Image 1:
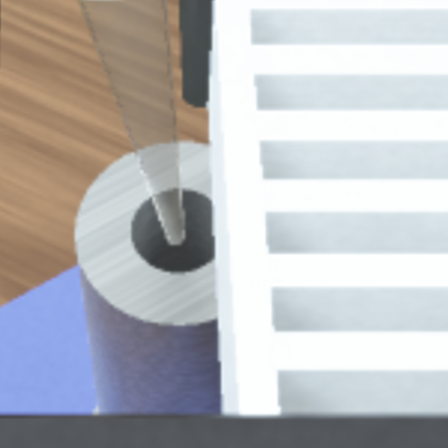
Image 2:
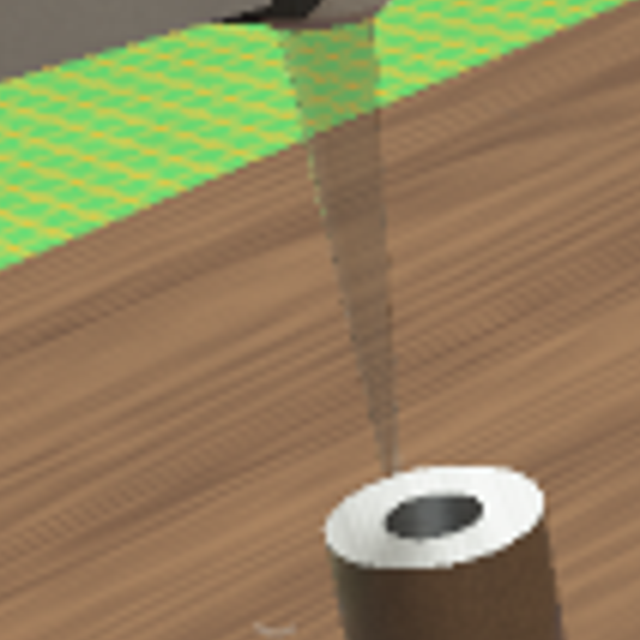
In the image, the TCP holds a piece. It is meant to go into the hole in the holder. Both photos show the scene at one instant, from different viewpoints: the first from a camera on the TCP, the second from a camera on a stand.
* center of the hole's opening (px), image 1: (178, 230)
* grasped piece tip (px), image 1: (176, 237)
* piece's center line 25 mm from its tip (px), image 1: (129, 25)
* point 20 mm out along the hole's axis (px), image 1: (165, 66)
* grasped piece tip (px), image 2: (392, 473)
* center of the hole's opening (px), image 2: (433, 515)
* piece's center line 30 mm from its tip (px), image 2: (330, 59)
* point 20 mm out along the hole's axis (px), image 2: (388, 255)
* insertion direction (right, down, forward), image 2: [0.14, 0.86, 0.49]
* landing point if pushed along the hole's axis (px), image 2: (399, 513)
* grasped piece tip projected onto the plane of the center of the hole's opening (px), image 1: (178, 261)
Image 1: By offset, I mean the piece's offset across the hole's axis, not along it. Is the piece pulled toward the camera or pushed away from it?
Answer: pulled
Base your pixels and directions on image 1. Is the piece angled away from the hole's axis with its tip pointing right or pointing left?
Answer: right
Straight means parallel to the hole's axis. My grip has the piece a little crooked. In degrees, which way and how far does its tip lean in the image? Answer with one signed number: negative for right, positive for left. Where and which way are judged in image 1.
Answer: -4°
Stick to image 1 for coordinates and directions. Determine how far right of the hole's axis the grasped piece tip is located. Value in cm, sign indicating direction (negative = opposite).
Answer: -0.02
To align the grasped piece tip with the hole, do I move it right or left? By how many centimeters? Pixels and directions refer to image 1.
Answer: right, 0.02 cm
